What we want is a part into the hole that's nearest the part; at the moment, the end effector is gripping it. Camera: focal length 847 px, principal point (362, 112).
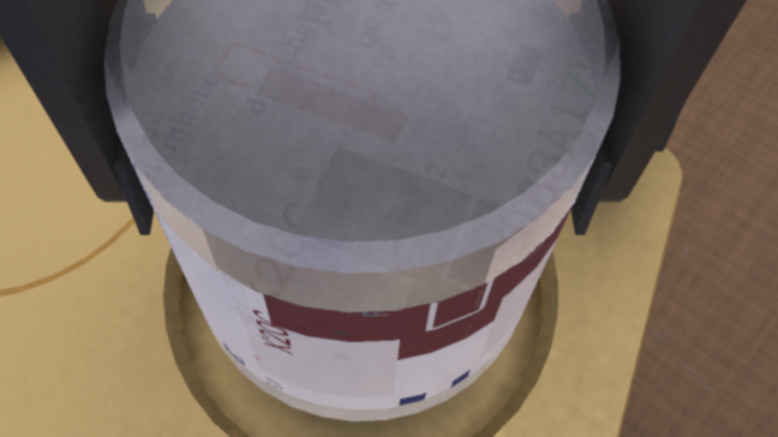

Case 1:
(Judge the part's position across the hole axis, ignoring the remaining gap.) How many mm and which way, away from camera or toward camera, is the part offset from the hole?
2 mm away from the camera.
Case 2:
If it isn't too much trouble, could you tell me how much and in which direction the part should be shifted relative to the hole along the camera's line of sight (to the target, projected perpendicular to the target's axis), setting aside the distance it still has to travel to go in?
2 mm toward the camera
